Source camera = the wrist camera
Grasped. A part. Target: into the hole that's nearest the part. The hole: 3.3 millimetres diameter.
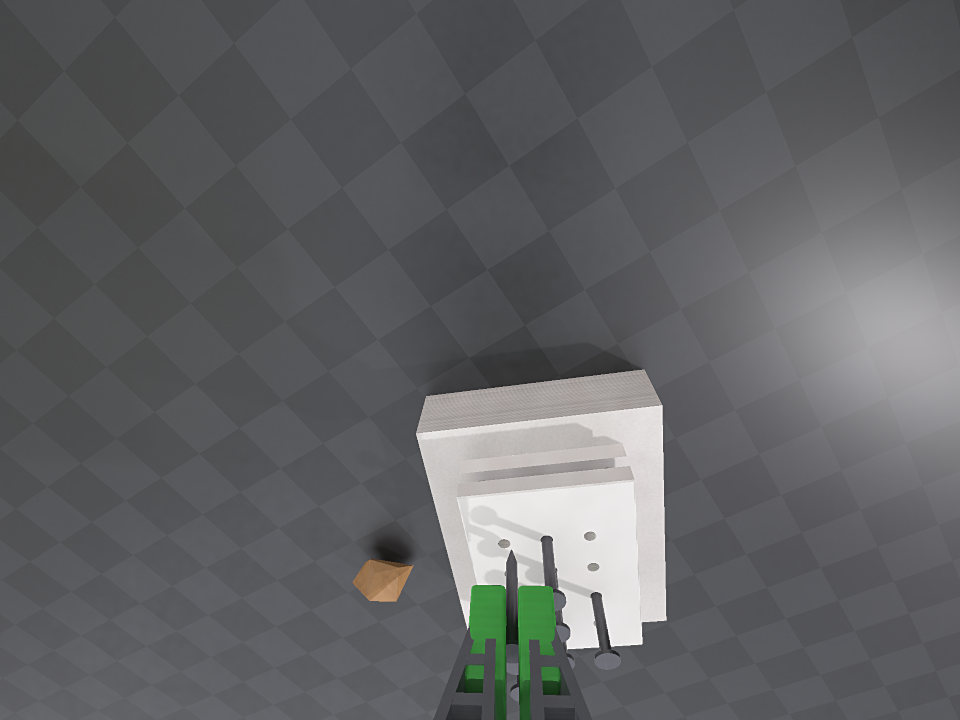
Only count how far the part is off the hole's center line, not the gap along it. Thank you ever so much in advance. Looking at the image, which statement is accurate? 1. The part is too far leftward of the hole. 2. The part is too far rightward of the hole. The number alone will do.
2
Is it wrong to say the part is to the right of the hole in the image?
No
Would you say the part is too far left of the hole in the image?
No
